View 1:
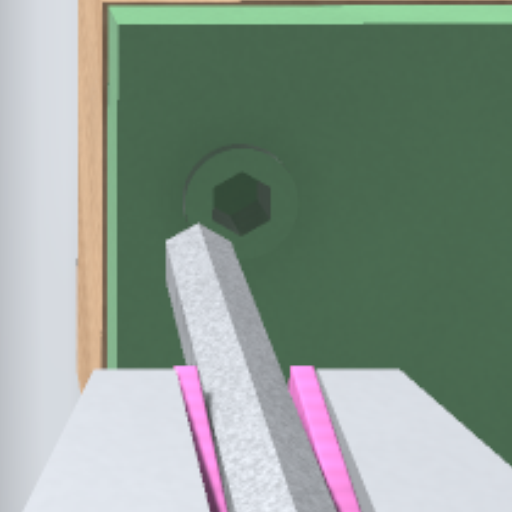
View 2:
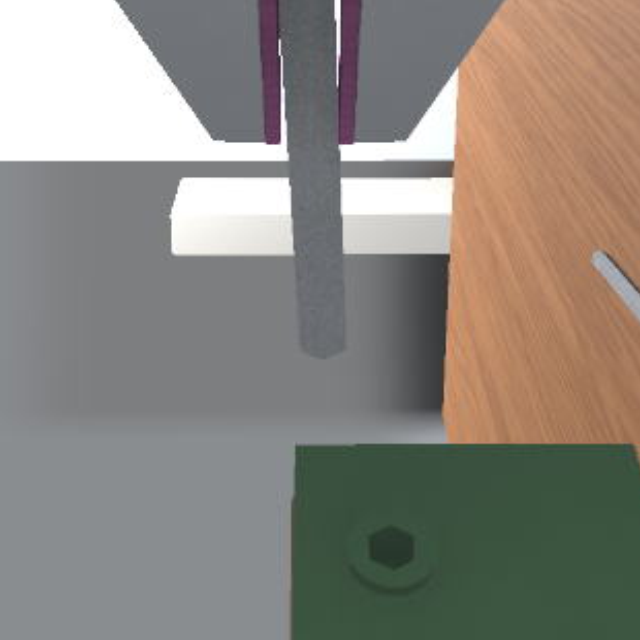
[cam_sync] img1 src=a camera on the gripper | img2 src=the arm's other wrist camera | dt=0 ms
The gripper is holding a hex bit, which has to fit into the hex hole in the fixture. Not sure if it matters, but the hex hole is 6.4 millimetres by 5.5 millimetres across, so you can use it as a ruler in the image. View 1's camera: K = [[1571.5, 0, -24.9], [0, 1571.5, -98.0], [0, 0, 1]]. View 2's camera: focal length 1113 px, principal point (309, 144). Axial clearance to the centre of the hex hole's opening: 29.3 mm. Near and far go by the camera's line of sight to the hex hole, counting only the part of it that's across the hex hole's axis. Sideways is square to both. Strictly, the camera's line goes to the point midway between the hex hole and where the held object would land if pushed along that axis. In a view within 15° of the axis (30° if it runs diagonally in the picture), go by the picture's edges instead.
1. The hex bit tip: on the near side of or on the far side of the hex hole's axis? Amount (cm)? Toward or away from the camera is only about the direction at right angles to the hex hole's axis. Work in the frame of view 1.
0.77 cm to the near side
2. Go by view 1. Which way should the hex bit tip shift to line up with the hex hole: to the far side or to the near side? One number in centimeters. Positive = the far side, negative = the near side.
0.77
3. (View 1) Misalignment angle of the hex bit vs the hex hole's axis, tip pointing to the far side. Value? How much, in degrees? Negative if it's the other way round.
1
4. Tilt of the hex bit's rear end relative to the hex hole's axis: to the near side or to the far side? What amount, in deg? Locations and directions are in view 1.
1° to the near side
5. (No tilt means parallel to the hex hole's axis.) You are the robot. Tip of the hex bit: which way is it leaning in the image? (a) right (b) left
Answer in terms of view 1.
a
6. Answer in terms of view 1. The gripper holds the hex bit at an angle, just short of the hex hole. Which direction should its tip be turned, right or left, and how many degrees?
Left, 2 degrees
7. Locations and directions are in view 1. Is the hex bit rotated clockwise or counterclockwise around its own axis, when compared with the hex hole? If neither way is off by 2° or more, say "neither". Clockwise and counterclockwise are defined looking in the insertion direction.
neither
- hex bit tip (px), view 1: (197, 258)
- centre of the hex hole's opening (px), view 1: (241, 204)
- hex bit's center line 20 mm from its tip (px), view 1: (228, 356)
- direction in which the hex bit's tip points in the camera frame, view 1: [0.04, -0.09, 0.99]
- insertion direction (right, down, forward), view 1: [0.00, -0.09, 1.00]
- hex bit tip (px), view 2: (323, 343)
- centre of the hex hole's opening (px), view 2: (392, 547)
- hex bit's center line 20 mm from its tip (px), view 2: (316, 194)
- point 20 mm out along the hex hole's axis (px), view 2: (399, 432)
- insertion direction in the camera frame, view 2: [0.00, 0.83, 0.56]
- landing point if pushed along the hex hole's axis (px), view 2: (321, 517)
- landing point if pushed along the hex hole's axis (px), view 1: (154, 160)
